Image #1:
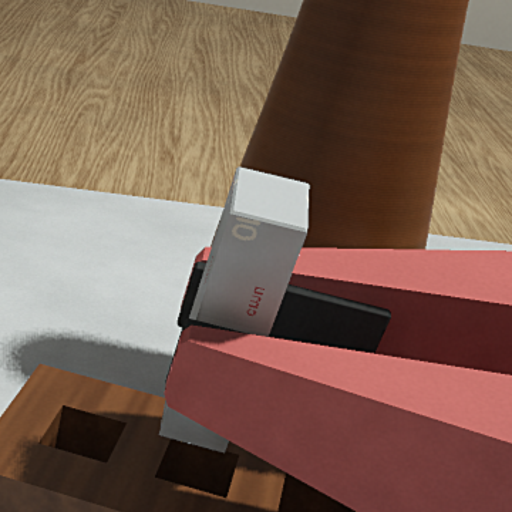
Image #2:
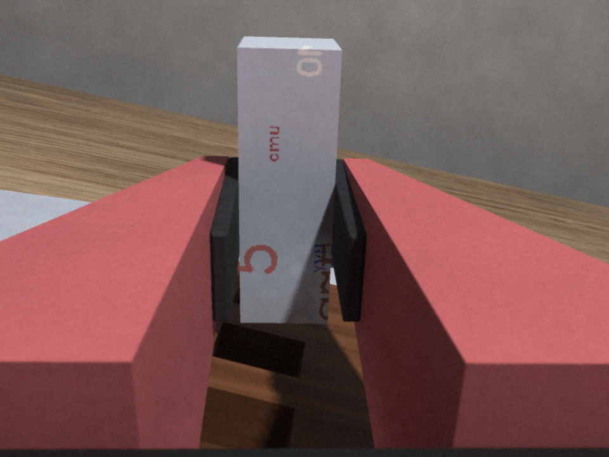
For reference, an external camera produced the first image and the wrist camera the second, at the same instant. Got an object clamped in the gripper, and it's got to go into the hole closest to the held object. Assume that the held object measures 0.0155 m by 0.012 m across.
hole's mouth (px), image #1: (198, 465)
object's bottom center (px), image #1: (195, 418)
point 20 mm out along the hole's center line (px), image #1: (221, 371)
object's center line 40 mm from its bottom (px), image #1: (257, 238)
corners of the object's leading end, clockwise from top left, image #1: (170, 386), (227, 401), (221, 452), (160, 435)
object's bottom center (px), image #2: (283, 307)
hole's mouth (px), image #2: (259, 348)
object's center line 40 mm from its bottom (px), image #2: (288, 92)
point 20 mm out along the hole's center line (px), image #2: (282, 251)
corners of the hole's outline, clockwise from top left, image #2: (223, 321), (305, 342), (299, 378), (208, 355)
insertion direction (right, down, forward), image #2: [-0.23, 0.92, 0.32]
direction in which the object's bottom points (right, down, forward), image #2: [-0.03, 0.92, 0.39]
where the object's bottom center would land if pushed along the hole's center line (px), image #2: (274, 344)
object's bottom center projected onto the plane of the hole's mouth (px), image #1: (186, 455)
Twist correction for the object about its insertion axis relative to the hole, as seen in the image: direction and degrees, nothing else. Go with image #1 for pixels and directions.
clockwise 7°
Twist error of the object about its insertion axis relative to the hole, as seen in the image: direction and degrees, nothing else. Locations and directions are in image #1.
counterclockwise 7°
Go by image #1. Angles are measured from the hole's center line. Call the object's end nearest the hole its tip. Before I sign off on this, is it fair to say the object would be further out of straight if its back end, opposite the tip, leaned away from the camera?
No
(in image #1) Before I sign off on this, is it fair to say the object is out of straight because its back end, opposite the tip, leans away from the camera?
No
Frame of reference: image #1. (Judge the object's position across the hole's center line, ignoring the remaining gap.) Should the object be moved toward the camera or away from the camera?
toward the camera
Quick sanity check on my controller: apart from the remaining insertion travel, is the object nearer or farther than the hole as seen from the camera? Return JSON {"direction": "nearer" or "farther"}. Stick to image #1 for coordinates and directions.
{"direction": "farther"}
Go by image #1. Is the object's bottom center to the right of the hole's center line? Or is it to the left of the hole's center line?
left
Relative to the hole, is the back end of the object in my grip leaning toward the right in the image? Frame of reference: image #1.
Yes
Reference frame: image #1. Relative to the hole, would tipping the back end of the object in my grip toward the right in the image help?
No
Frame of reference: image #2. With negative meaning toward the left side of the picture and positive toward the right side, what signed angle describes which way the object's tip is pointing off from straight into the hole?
+11°
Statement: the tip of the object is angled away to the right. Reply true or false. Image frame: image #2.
true
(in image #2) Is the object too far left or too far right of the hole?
right
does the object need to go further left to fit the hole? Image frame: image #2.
yes
